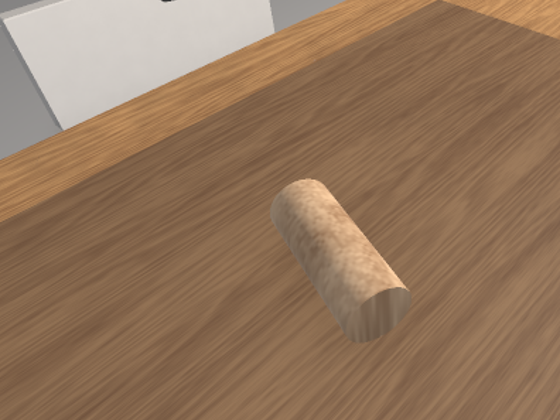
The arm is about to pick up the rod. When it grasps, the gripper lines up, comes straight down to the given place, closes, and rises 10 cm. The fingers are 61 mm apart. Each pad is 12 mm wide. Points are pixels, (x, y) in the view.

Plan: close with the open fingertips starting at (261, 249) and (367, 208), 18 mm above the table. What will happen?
It's held firmly, and lifts cleanly.
